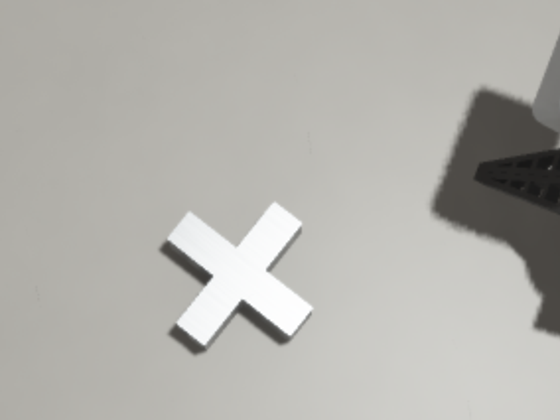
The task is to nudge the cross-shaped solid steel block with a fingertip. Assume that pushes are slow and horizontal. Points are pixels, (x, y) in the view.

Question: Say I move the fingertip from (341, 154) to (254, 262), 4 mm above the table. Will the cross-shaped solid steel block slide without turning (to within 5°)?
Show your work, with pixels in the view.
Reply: In the view, it goes mostly down.
The center of mass is at (240, 277).
The push's line passes through the center of mass.
Pushing down, through the center of mass, slides it with almost no turn.
Answer: Yes.
